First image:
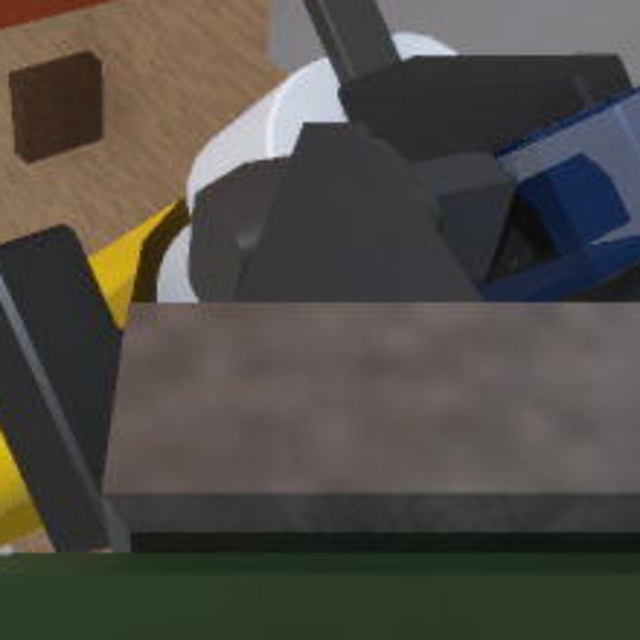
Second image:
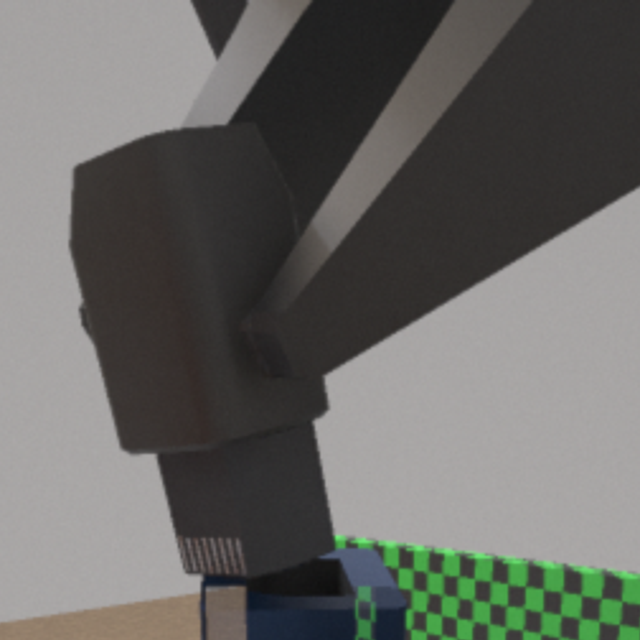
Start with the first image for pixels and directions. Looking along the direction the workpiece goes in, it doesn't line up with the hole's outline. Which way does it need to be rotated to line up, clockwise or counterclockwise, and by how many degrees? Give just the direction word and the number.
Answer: clockwise 40
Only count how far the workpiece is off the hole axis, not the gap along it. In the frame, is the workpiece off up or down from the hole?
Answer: up
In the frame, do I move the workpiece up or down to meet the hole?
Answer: down
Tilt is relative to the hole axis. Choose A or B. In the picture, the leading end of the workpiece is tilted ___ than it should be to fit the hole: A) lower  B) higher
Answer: A
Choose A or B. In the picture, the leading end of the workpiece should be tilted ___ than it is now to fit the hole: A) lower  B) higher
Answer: B
